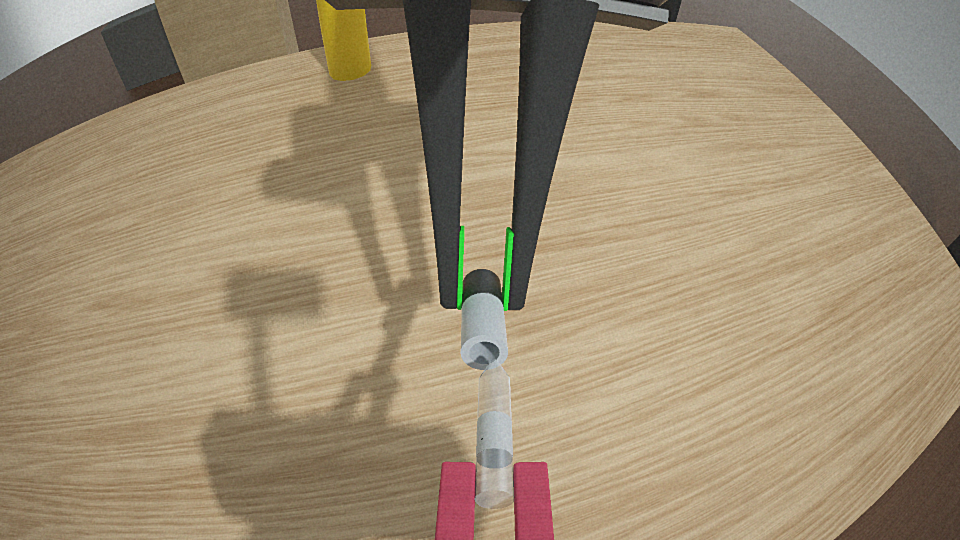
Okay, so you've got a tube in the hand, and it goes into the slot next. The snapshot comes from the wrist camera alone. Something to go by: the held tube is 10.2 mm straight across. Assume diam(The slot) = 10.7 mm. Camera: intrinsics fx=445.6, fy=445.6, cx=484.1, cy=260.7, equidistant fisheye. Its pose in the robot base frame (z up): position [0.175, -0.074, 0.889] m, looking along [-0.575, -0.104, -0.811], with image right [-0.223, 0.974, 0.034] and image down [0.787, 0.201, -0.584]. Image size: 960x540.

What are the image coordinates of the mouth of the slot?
(484, 353)
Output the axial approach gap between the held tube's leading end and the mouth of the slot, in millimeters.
4.6 mm
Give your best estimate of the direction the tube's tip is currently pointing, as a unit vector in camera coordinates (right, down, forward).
[0.01, -0.50, 0.87]
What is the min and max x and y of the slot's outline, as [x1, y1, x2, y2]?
[469, 341, 499, 364]
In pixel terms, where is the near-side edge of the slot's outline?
(483, 341)
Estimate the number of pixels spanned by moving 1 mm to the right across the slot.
2.9
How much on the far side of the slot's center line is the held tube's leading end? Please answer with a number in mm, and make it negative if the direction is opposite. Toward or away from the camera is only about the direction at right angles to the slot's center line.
0.2
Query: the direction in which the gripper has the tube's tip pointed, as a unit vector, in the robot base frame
[-0.89, -0.18, -0.41]
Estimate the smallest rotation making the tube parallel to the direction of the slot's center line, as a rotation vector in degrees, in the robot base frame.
[-1, 0, 2]
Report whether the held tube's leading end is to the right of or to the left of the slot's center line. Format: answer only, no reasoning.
right
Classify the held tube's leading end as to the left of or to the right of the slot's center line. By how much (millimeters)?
right, 3.2 mm
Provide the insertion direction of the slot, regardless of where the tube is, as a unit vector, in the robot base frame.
[-0.89, -0.22, -0.41]
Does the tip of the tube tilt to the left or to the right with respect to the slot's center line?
right
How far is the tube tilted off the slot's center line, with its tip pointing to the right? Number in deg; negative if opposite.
3
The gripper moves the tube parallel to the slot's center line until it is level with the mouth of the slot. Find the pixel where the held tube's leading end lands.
(493, 352)
